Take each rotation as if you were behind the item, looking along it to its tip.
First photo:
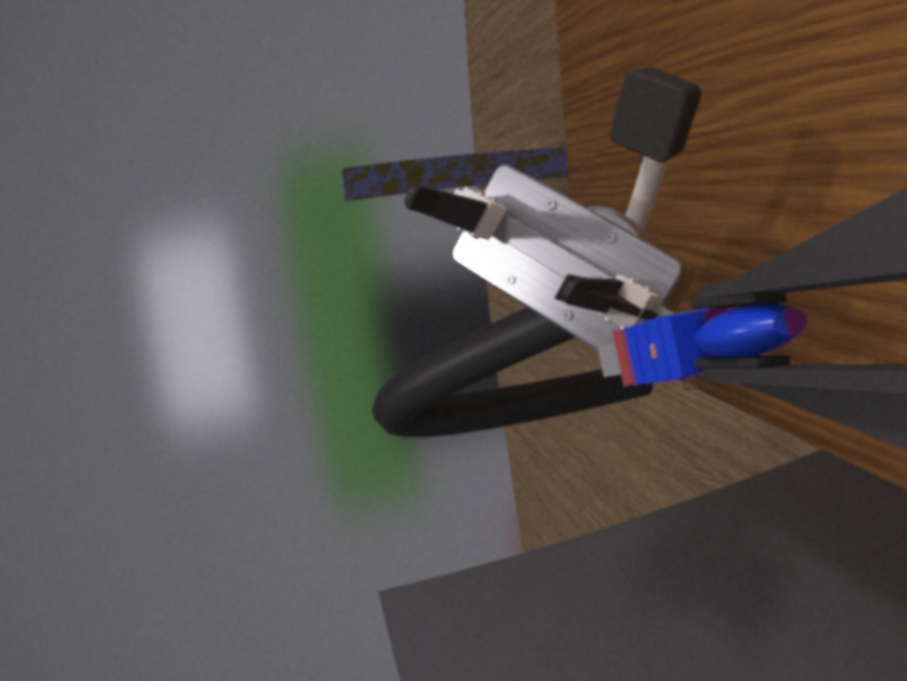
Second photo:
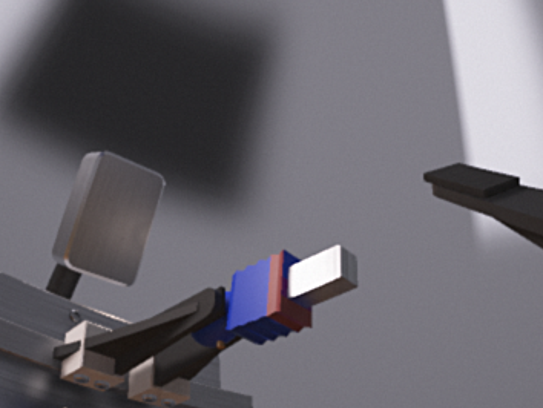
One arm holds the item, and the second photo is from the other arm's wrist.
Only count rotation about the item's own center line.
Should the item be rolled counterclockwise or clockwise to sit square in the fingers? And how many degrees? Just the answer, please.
Clockwise, 6 degrees
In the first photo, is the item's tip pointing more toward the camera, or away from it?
Away
